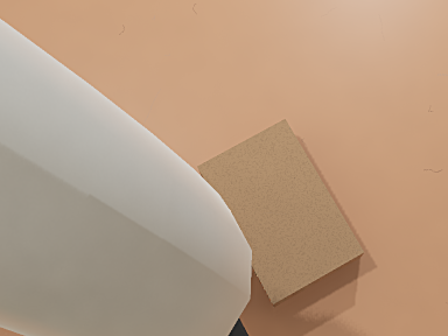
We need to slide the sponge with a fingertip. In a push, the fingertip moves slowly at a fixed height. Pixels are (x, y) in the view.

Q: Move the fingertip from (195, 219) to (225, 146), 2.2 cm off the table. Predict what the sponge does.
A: It slides, and turns clockwise by about 20° (seen from above).

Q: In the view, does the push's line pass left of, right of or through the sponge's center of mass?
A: Left of it

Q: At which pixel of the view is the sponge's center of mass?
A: (279, 212)

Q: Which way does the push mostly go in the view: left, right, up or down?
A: up
